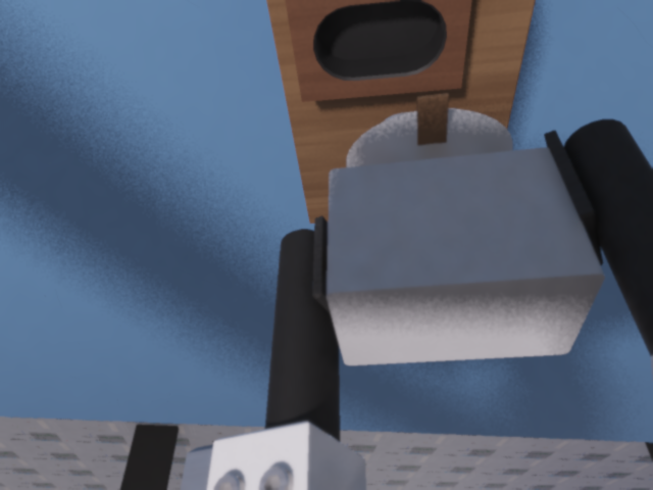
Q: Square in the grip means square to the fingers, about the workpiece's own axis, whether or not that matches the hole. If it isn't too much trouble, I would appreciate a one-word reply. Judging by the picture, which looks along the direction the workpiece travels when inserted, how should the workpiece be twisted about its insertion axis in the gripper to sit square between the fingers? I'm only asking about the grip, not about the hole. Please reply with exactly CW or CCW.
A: CCW
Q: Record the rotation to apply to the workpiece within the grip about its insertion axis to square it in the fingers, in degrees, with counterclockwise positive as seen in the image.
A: +19.9°
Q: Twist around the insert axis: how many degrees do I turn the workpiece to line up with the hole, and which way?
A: 2.6°, clockwise
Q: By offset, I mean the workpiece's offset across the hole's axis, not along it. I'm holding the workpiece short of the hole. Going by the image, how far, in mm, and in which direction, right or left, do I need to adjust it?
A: 6.3 mm, left
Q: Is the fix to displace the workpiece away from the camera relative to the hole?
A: No
